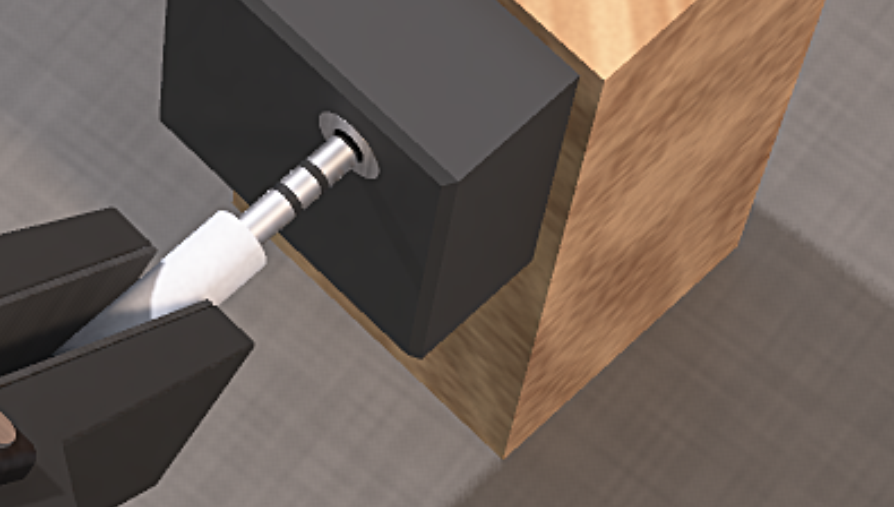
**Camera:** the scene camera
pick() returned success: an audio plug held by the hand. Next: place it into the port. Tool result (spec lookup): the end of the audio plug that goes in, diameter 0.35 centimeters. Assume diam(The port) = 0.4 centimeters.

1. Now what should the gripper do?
It's lined up and straight, so push it straight in.
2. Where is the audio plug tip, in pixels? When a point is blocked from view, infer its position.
[347, 147]
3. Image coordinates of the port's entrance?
[348, 145]
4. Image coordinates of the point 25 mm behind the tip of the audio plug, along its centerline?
[156, 312]
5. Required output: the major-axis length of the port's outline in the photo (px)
43 px
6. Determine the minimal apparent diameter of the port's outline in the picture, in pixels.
15 px
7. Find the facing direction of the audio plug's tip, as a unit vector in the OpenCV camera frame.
[0.73, -0.60, 0.32]
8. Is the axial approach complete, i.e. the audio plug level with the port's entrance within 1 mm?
yes
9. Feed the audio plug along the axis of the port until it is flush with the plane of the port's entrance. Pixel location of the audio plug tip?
[348, 146]
